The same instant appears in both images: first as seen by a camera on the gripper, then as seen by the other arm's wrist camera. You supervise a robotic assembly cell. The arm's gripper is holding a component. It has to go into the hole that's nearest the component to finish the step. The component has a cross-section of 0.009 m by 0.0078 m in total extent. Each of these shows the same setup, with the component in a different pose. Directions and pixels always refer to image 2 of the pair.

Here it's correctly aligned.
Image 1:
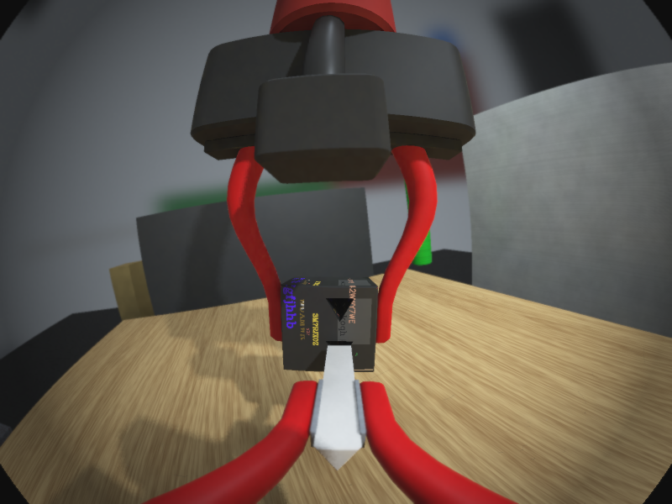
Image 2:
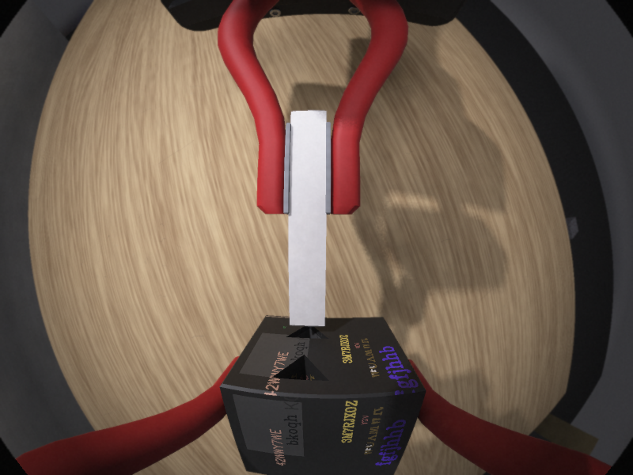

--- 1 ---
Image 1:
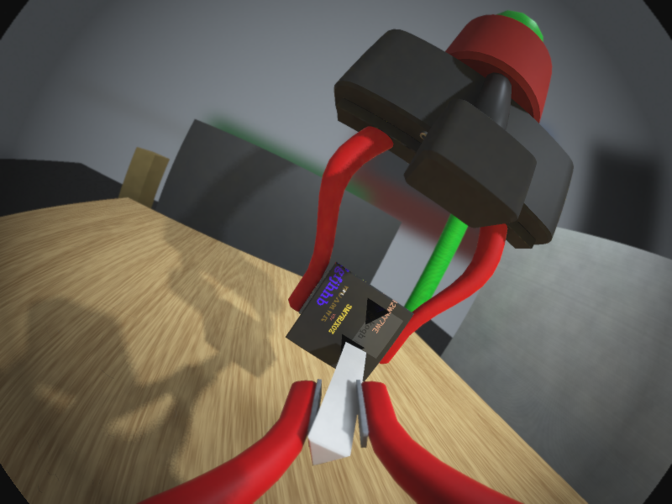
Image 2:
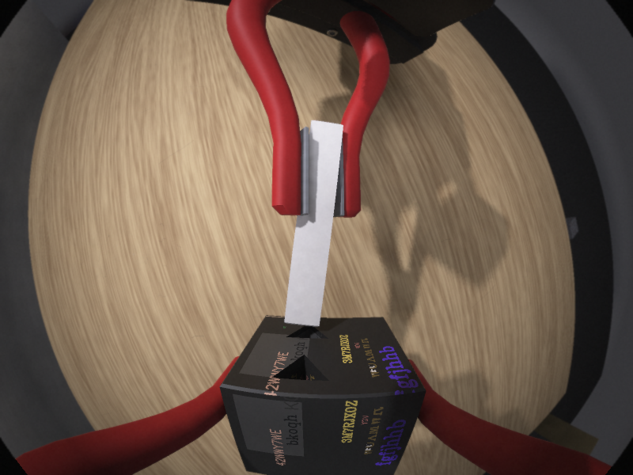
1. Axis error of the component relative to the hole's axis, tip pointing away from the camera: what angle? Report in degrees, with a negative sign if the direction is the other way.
-6
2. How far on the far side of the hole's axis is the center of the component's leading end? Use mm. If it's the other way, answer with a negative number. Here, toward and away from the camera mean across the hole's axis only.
0.2
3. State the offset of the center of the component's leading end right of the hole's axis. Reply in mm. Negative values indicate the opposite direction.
-1.7
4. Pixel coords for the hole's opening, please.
[308, 332]
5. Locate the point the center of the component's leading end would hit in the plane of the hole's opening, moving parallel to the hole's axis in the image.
[301, 332]

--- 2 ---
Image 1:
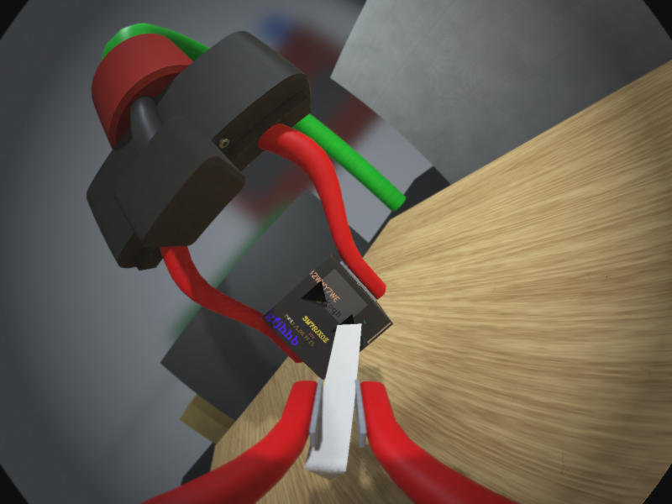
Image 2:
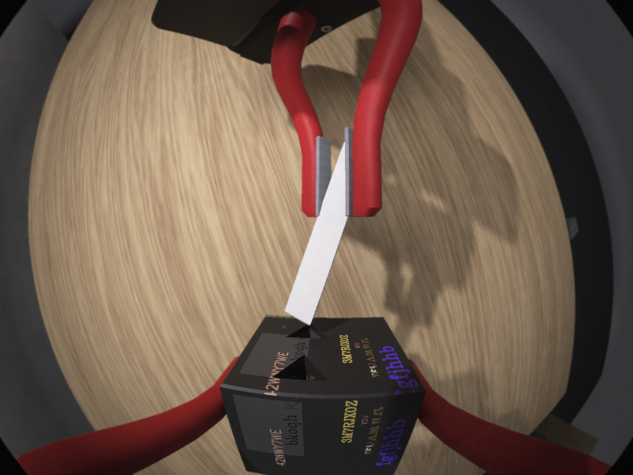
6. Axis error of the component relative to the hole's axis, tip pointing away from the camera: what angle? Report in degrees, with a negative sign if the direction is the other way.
-9
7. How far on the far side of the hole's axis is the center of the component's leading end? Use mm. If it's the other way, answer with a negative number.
0.1
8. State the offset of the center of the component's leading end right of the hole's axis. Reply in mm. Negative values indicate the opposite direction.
-1.5
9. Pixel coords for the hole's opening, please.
[308, 332]
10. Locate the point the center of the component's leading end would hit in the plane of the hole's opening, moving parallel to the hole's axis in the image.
[302, 332]
